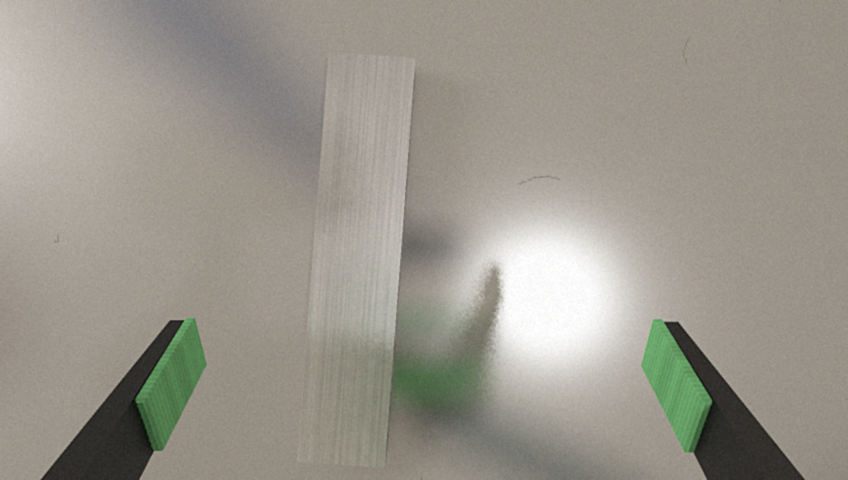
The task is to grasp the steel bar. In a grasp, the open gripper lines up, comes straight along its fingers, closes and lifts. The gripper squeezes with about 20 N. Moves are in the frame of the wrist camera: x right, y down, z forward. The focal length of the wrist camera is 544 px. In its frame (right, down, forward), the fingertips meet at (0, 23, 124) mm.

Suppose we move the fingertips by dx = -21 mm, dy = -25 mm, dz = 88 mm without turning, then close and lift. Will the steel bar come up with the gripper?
Yes
